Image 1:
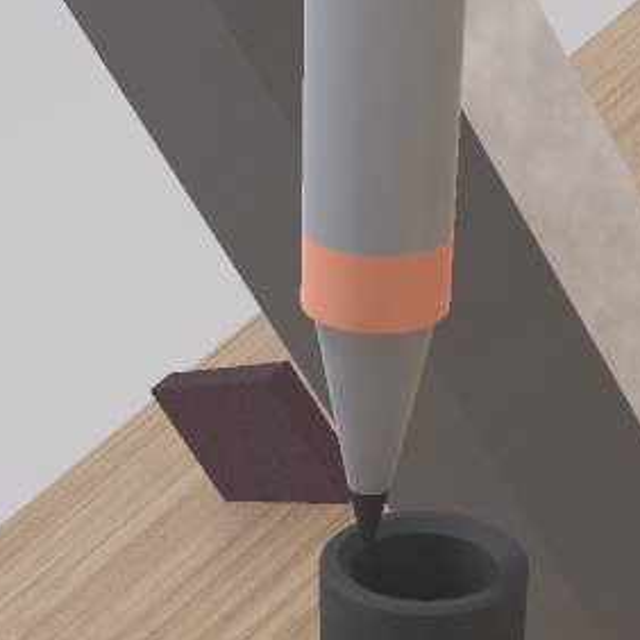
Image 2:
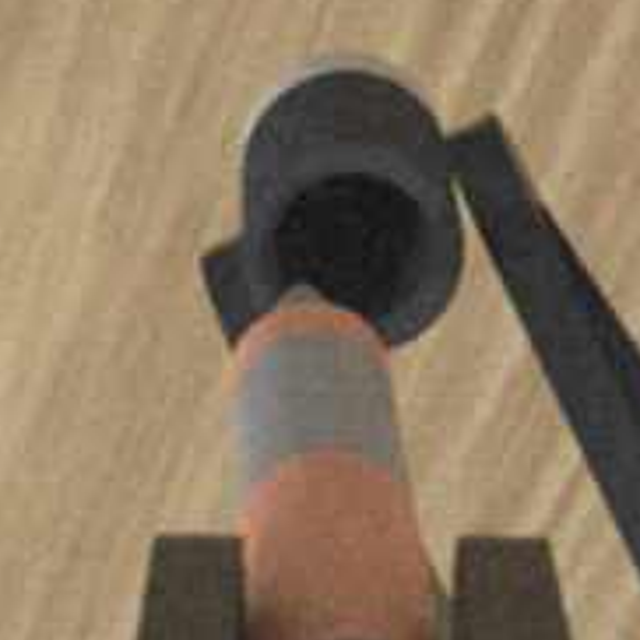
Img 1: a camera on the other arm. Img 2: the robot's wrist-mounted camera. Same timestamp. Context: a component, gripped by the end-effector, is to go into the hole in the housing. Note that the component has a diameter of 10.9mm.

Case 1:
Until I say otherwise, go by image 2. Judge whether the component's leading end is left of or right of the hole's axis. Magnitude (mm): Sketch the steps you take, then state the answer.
Leading end at [299, 286], hole at [353, 253]
Gap along the axis ≈ 1.4 mm
Pushed straight in, it lands at [298, 280]
Its miss has a component of 55.9 px left
Scale that way ≈ 13.51 px/mm
Offset = 55.9 / 13.51 = 4.1 mm
=> left, 4.1 mm
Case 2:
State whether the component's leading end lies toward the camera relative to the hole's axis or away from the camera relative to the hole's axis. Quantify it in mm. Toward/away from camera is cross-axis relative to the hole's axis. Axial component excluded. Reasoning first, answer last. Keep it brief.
Image 2: leading end at [299, 286], hole at [353, 253]
Image 1: leading end at [367, 541], hole at [424, 557]
Let g be the gap along the axis, d the offset away from image 2's camera, and s the offset to the right in image 2
s ≈ -4.1 mm
In image 2 it looks 2.0 mm out along the axis: 0.31 g + 0.95 d + 0.03 s = 2.0
In image 1 it looks 1.1 mm out along the axis: 0.87 g - 0.45 d - 0.18 s = 1.1
Solving: g = 1.3 mm, d = 1.8 mm
=> away, 1.8 mm
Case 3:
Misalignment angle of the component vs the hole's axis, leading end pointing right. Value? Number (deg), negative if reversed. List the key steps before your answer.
Leading end at [299, 286]
50 mm back along its center line: [329, 555]
If it were straight, that would be at [309, 555]
The difference has a component of 19.5 px right
At about 17.08 px/mm, that's 19.5 / 17.08 = 1.1 mm
Its tail end leans asin(1.1 / 50) = 1° that way, so its leading end points left
=> -1
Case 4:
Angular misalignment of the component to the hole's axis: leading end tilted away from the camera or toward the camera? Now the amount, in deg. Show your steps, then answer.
If it were straight, the component would be seen about 18° from end-on
It's seen about 18° from end-on
Its tail end leans 18 - 18 = 0°
=> 0°
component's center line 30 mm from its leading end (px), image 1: [379, 171]
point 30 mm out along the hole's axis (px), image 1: [434, 189]
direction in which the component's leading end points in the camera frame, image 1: [-0.02, 0.84, 0.54]
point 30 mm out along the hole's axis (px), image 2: [366, 394]
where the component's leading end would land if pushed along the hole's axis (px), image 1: [367, 556]
